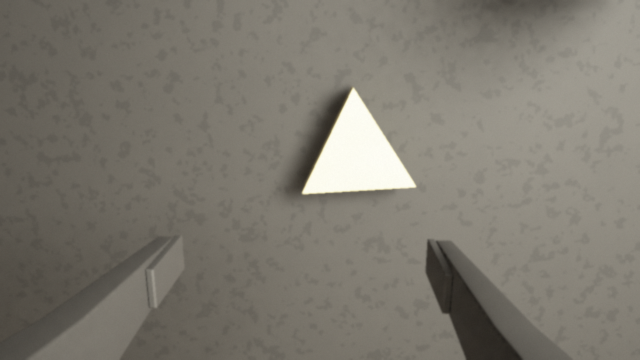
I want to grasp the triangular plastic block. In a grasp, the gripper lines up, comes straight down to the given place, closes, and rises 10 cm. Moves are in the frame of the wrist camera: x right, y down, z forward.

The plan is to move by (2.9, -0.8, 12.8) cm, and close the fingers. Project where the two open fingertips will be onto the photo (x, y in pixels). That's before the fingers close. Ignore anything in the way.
(290, 207) and (427, 209)

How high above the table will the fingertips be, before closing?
1.0 cm

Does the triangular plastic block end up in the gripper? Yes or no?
No
